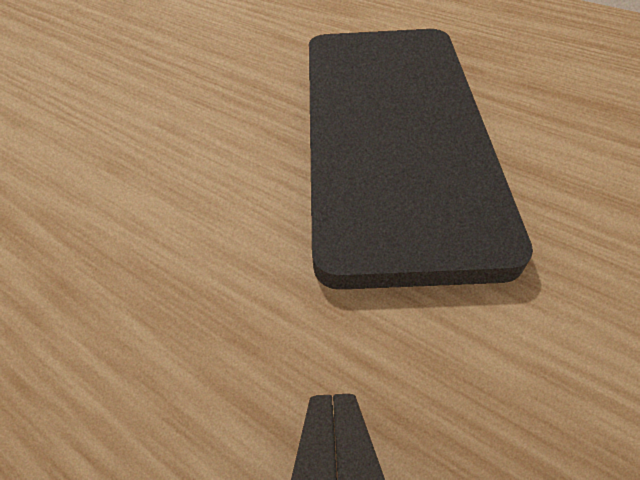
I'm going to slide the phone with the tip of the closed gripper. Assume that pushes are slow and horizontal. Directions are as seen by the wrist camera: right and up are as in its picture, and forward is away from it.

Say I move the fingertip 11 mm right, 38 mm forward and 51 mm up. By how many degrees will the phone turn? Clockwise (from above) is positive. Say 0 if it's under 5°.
0

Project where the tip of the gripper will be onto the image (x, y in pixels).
(358, 230)

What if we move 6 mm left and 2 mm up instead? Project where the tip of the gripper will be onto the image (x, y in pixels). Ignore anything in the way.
(313, 393)
